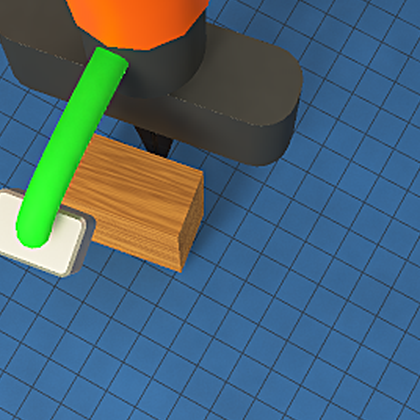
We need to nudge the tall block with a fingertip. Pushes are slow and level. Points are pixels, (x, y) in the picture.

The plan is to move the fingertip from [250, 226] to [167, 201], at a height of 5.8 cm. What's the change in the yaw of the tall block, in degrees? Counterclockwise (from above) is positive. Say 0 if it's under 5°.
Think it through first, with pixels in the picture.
In the picture, it goes mostly left.
The center of mass is at [130, 202]. Projected to the push's height, it's at [127, 190].
The push's line passes through the center of mass.
Pushing left, through the center of mass, slides it with almost no turn.
Answer: 0
